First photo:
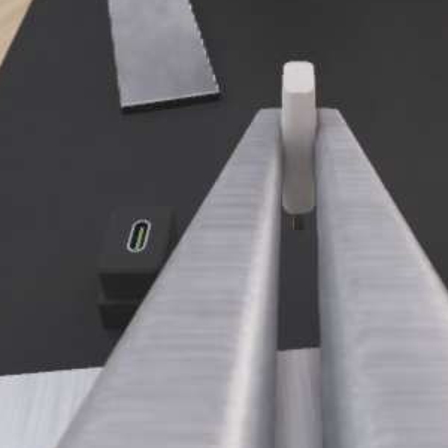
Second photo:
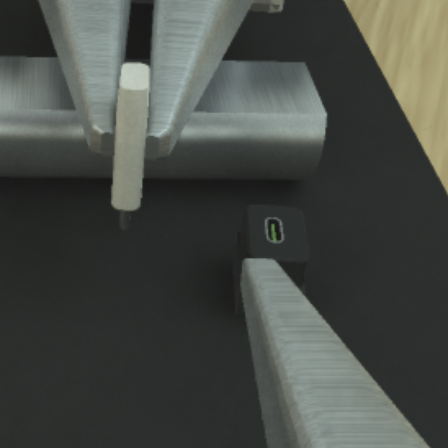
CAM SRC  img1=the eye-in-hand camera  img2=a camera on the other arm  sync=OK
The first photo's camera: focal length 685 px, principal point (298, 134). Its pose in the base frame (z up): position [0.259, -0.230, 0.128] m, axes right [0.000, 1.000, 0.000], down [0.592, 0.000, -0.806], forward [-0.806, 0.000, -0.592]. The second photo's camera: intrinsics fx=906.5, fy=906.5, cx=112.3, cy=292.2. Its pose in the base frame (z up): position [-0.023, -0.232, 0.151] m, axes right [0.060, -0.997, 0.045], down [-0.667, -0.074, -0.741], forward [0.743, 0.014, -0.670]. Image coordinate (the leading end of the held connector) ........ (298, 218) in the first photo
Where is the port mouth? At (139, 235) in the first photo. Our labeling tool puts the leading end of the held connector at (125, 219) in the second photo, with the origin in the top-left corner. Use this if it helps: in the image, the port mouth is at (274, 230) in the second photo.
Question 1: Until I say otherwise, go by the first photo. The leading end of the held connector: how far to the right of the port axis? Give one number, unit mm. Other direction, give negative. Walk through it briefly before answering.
Bottom at (298, 218), port at (139, 235)
Gap along the axis ≈ 2.2 mm
Pushed straight in, it lands at (298, 226)
Its miss has a component of 159.8 px to the right
Scale that way ≈ 4.49 px/mm
Offset = 159.8 / 4.49 = 35.6 mm
Answer: 35.6
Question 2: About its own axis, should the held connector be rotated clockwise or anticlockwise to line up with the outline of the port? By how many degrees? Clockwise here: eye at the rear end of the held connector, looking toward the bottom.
0°
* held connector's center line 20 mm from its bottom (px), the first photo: (298, 148)
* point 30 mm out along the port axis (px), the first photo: (118, 126)
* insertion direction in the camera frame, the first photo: [0.00, 0.81, 0.59]
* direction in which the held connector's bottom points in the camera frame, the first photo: [0.00, 0.81, 0.59]
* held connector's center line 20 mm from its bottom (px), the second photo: (129, 147)
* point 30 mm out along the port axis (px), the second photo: (297, 120)
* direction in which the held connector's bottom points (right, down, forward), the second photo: [-0.05, 0.74, 0.67]
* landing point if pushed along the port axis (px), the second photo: (124, 227)
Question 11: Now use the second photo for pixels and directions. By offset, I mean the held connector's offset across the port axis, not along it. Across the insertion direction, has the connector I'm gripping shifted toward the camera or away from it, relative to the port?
It has shifted toward the camera.
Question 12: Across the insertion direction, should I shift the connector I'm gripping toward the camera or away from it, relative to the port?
I should shift it away from the camera.
